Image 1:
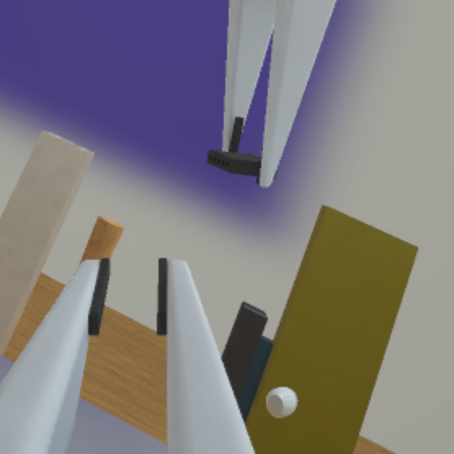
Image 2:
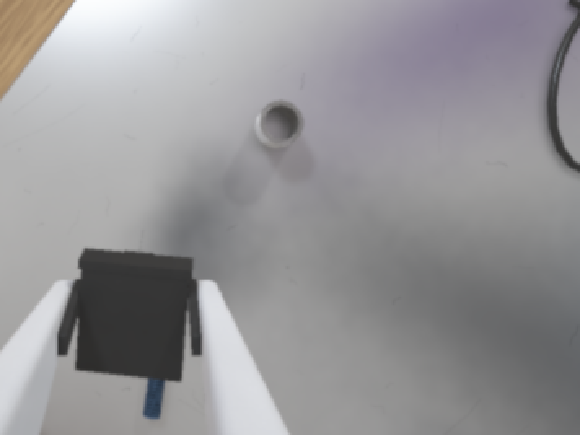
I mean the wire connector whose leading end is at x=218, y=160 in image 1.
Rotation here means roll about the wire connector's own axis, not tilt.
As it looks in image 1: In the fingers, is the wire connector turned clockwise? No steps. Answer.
No
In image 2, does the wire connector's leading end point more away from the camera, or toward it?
Away
